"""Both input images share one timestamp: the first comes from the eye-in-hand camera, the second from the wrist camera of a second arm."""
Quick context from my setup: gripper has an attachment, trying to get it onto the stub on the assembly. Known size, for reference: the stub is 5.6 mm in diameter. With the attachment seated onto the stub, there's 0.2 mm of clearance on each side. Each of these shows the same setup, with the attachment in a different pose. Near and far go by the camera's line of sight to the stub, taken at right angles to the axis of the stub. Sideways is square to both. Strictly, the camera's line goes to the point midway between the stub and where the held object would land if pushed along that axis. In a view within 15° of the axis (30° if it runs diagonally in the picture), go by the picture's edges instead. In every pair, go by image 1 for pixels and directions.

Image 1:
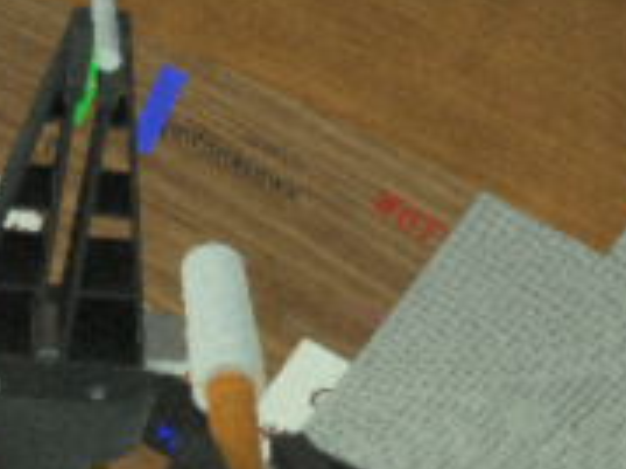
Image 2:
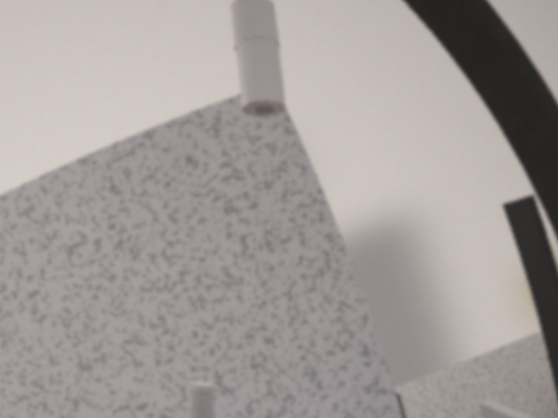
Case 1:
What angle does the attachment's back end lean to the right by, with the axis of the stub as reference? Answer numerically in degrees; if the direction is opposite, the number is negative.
0
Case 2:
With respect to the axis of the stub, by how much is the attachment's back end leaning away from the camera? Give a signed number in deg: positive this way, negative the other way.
-5
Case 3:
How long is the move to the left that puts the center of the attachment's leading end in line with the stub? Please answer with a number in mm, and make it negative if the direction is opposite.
15.9
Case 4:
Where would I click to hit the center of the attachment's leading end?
(211, 267)

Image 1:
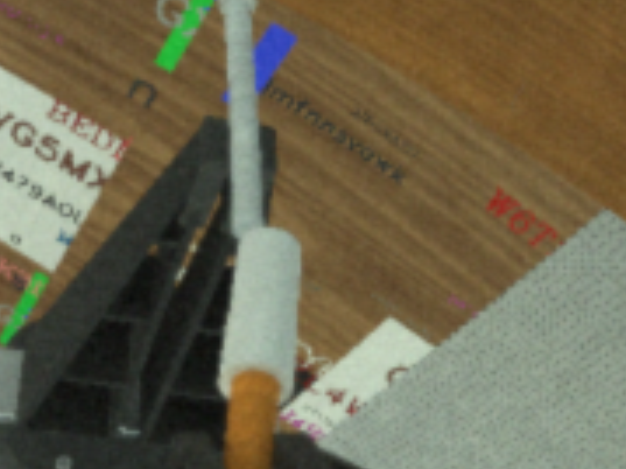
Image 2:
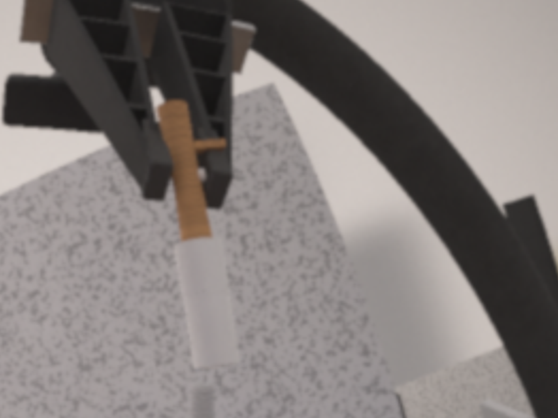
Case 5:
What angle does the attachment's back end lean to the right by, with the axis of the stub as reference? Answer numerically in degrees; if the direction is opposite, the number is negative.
-6
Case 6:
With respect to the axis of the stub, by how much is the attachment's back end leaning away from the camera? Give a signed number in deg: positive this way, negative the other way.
-10
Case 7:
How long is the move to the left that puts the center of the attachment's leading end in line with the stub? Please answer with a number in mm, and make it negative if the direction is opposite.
3.7
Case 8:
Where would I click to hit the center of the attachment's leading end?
(269, 249)

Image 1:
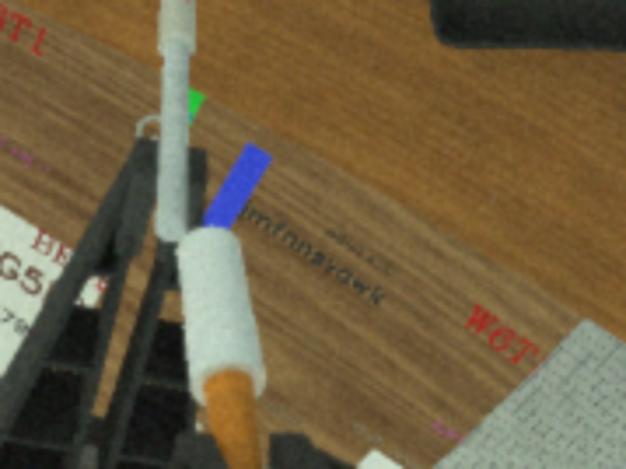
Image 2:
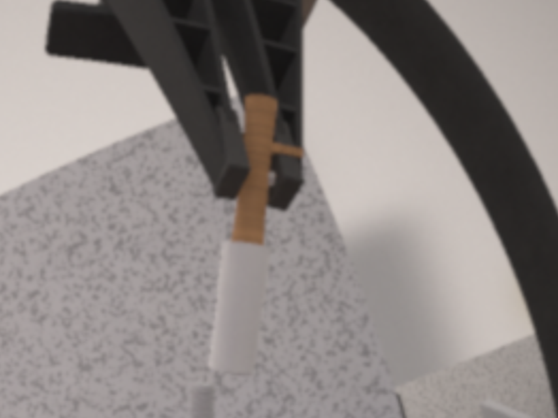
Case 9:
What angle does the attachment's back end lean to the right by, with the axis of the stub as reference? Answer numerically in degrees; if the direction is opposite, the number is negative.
6
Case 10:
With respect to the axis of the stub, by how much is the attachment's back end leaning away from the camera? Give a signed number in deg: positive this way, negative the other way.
1
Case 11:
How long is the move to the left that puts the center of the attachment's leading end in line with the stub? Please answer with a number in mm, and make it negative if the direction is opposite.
6.8
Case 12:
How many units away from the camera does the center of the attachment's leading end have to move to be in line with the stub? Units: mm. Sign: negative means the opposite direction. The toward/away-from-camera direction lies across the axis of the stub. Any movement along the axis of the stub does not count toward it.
-1.4
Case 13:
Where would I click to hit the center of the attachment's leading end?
(208, 248)

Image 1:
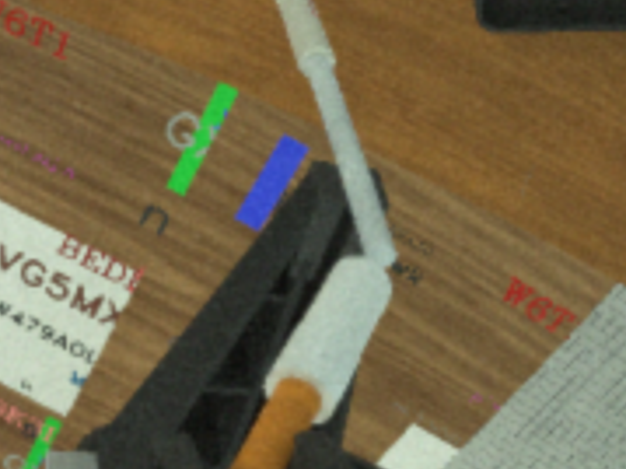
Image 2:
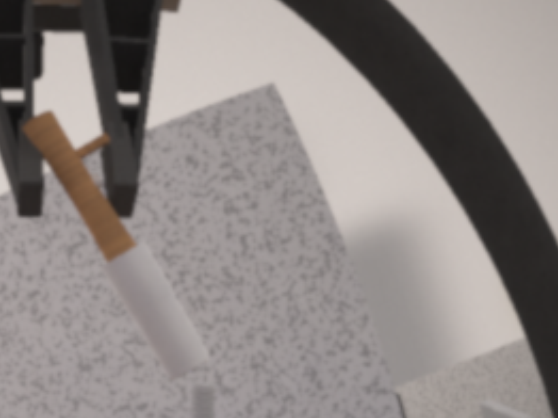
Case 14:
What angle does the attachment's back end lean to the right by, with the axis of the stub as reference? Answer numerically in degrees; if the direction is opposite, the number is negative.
-28
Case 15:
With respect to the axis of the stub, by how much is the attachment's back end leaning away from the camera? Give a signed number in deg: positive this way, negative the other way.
-16
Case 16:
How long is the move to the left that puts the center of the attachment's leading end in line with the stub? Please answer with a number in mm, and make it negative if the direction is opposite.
-4.7
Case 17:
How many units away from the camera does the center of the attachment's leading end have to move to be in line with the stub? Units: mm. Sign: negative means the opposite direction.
0.0
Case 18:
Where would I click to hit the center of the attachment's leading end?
(362, 281)
